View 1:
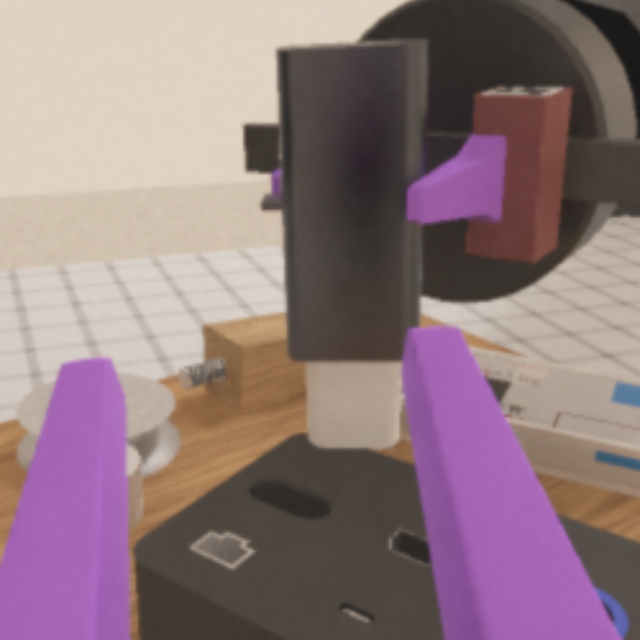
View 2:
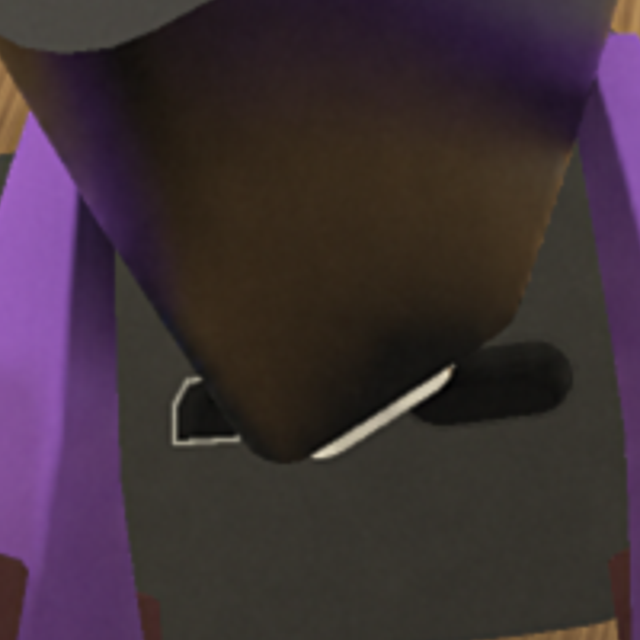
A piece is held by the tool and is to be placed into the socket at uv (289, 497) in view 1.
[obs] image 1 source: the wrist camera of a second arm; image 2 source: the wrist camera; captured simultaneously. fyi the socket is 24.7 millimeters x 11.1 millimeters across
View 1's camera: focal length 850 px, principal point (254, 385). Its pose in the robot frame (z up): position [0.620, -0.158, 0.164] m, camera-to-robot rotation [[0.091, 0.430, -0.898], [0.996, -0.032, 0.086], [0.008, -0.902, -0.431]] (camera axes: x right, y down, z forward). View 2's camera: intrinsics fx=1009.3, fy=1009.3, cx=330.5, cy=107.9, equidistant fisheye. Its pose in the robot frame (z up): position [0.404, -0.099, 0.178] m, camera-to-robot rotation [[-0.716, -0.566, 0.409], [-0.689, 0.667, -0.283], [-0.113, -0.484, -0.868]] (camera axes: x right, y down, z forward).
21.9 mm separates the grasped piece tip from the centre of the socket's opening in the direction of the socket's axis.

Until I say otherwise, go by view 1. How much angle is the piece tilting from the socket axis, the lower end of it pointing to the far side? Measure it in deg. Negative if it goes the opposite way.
-0.8
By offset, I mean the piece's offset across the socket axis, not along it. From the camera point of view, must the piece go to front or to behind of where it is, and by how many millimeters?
To behind, 4.7 mm
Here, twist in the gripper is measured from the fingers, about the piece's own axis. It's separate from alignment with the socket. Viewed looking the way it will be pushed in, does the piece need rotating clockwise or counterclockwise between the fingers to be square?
clockwise
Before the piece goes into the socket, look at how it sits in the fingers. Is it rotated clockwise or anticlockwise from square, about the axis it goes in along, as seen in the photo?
It's rotated anticlockwise from square.
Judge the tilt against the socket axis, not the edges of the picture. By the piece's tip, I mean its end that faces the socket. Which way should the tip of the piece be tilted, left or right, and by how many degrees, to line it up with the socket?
Left, 3.5 degrees
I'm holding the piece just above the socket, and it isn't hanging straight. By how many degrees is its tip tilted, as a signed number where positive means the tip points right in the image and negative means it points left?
3.5°
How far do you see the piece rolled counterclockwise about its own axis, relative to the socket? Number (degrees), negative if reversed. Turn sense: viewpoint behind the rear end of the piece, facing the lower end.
28.5
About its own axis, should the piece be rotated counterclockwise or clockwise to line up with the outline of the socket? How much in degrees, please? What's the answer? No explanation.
28.5° clockwise
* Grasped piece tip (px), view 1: (353, 439)
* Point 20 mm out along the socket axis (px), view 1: (291, 433)
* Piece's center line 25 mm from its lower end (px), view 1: (353, 350)
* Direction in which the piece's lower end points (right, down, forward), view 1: [0.05, 0.91, 0.41]
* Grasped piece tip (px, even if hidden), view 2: (366, 390)
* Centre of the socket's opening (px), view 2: (489, 381)
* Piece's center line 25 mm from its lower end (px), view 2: (361, 327)
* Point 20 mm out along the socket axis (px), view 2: (494, 344)
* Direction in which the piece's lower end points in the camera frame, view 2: [0.06, 0.51, 0.86]
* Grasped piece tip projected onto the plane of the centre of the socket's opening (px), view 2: (378, 424)
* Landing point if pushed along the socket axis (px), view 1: (348, 510)
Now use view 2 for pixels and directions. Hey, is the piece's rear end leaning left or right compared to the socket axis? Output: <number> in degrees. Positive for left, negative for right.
-3.3
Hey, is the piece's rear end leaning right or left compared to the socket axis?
Right
